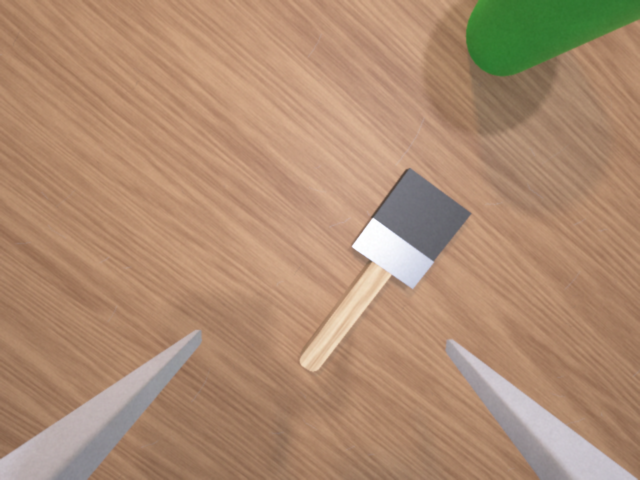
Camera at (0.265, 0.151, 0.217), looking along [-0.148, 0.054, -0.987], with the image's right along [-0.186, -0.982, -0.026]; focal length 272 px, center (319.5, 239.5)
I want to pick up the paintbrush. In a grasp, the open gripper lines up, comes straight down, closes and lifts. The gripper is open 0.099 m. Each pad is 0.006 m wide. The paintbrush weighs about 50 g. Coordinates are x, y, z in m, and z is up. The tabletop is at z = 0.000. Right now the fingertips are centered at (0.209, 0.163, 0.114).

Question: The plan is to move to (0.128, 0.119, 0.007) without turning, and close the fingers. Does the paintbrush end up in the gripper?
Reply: No

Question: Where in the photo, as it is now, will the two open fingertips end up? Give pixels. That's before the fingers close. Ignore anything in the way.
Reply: (334, 351) and (454, 356)
